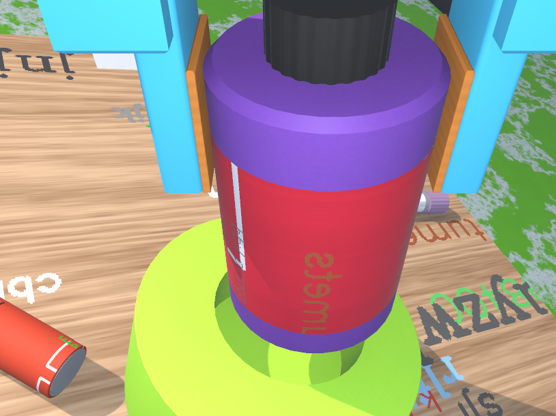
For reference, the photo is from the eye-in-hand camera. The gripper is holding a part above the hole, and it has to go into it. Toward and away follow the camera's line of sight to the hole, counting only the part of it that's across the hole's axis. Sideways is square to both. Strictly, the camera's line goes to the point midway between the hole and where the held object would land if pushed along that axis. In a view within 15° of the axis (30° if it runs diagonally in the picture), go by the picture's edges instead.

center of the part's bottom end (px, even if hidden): [311, 285]
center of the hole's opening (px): [292, 312]
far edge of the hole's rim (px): [317, 264]
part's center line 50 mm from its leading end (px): [320, 150]
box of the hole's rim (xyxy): [214, 253, 365, 384]
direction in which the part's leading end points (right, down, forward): [0.00, 0.68, 0.73]
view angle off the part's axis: 38.3°
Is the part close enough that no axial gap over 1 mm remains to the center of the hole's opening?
no
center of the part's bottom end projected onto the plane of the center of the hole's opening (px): [295, 315]
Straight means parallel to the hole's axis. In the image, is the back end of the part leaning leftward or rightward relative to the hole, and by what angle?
Leftward, 14.9°
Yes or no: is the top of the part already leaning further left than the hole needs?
yes
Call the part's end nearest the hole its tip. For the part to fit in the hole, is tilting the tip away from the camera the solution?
No
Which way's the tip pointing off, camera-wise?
Away from the camera.
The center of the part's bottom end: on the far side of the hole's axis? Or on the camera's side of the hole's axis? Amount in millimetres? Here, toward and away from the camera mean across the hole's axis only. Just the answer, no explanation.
0 mm
